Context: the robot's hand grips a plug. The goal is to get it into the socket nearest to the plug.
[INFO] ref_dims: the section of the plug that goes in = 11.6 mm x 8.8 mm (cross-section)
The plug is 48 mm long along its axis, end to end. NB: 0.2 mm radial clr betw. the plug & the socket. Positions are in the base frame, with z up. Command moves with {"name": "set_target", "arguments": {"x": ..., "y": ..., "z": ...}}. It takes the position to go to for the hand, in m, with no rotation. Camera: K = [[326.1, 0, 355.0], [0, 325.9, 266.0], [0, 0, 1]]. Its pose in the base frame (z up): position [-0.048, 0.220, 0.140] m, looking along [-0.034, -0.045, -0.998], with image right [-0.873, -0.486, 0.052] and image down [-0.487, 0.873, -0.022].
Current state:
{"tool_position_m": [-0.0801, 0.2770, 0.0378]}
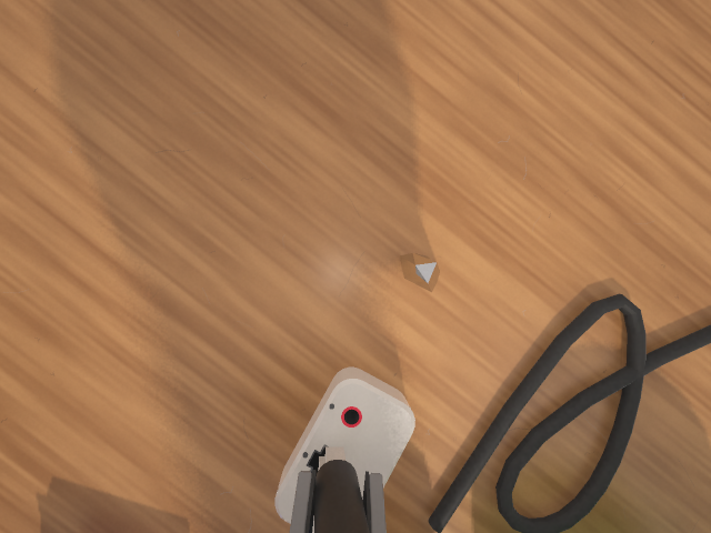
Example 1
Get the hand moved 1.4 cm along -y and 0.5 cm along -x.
{"name": "set_target", "arguments": {"x": -0.0851, "y": 0.2630, "z": 0.0378}}
